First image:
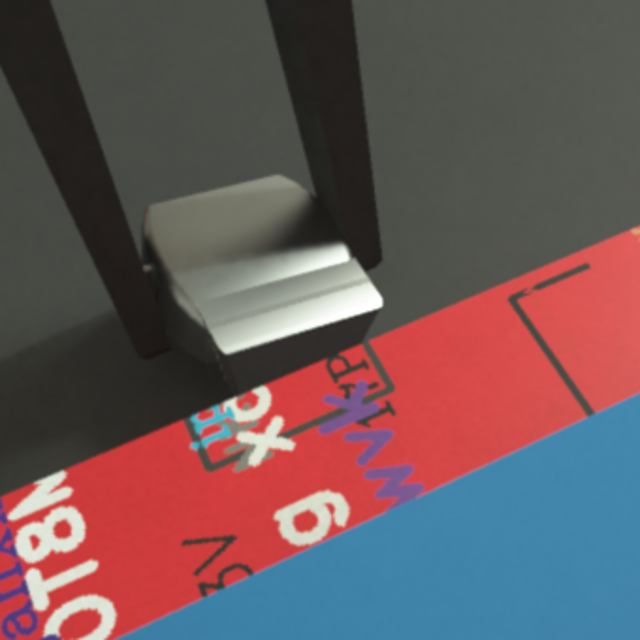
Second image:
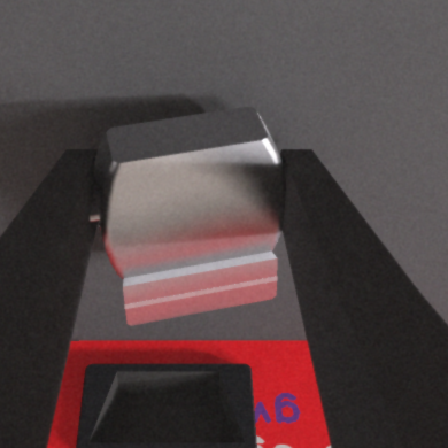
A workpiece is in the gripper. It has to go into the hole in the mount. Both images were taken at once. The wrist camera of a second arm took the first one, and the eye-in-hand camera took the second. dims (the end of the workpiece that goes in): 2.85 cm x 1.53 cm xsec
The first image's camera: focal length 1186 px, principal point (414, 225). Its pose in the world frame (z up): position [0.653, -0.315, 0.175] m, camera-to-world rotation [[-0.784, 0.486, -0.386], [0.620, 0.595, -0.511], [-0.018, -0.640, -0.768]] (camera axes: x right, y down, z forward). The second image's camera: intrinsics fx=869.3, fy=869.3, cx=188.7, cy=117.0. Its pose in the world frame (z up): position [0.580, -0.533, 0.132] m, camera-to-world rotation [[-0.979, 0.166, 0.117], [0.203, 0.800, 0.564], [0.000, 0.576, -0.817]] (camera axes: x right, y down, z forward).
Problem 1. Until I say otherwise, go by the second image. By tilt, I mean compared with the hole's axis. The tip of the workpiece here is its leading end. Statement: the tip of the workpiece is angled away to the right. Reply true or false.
true

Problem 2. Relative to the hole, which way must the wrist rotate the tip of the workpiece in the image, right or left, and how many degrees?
Left, 2 degrees

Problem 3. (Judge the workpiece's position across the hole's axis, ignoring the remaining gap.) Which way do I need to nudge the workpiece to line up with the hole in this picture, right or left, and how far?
Left, 5.6 mm

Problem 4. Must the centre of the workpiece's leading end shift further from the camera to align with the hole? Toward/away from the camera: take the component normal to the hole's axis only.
No

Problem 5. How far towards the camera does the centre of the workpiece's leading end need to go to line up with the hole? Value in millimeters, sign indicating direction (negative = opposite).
5.6

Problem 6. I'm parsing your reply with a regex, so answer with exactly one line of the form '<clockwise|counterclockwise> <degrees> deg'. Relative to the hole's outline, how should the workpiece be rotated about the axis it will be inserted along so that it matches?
clockwise 12 deg

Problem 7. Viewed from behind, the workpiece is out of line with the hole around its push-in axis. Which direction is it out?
Counterclockwise

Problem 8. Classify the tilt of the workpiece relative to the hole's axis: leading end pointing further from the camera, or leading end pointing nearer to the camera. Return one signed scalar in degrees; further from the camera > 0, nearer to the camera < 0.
0
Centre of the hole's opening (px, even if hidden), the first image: (344, 506)
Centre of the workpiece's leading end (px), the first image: (301, 358)
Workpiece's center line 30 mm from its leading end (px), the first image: (228, 234)
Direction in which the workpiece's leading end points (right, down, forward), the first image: [0.48, 0.67, -0.57]
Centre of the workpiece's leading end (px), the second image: (194, 284)
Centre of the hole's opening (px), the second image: (167, 405)
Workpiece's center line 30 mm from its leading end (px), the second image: (188, 163)
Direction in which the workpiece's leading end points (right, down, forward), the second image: [0.04, 0.81, 0.58]
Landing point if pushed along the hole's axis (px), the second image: (193, 382)
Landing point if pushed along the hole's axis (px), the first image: (380, 508)

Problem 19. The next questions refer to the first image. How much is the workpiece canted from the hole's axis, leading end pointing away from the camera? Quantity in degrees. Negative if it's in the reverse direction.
1
